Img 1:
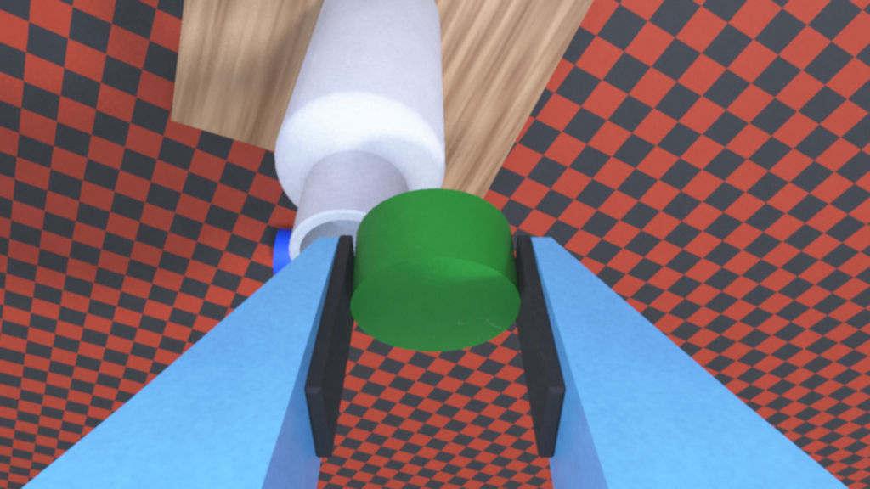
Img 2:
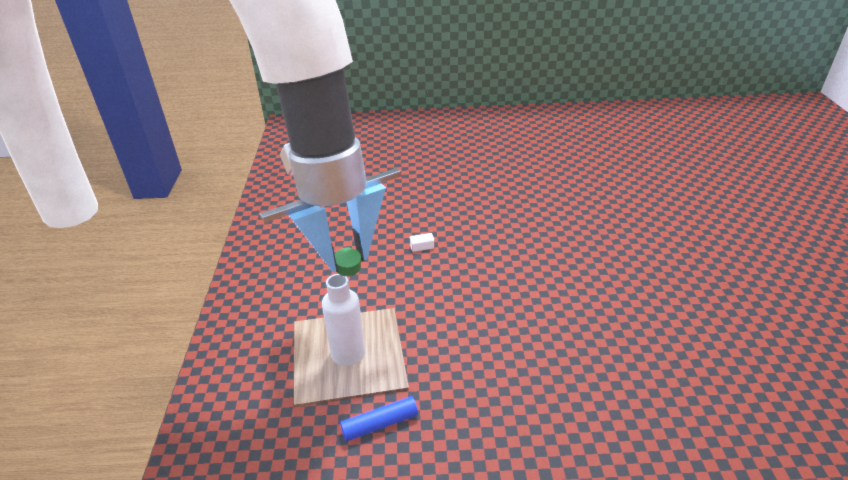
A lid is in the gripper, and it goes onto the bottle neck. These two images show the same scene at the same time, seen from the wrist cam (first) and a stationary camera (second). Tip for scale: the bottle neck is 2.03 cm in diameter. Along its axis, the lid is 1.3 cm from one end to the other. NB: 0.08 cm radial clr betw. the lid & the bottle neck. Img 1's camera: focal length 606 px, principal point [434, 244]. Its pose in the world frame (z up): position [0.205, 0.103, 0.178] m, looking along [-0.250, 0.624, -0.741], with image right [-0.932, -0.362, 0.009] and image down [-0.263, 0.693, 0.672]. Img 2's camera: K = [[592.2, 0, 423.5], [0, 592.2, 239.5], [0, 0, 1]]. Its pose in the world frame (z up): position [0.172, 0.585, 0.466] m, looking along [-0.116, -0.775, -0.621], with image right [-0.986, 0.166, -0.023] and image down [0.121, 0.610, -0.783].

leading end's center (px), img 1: [434, 241]
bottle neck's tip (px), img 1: [348, 256]
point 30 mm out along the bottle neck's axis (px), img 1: [326, 408]
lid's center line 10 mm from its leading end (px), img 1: [435, 293]
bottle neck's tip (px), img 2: [337, 281]
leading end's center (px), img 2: [347, 266]
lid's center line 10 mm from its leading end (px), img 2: [347, 259]
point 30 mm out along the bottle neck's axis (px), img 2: [333, 255]
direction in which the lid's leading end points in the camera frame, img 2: [-0.06, 0.70, 0.71]
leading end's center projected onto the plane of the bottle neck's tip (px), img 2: [348, 270]
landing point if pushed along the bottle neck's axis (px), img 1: [433, 222]
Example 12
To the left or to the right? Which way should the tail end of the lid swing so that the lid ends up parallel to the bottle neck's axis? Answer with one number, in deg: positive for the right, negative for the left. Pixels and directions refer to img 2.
-3
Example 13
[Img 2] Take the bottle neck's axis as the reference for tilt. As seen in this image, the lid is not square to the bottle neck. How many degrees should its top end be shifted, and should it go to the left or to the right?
3 degrees, to the left
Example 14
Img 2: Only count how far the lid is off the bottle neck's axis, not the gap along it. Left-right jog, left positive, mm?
11.5 mm
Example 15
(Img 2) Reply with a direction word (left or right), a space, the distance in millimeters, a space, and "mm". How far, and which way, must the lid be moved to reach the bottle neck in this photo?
left 11.5 mm
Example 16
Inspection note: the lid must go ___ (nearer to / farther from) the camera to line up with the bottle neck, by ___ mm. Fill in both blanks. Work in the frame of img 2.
Nearer to, 12.1 mm
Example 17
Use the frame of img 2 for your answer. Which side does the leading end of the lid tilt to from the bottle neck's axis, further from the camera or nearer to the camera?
further
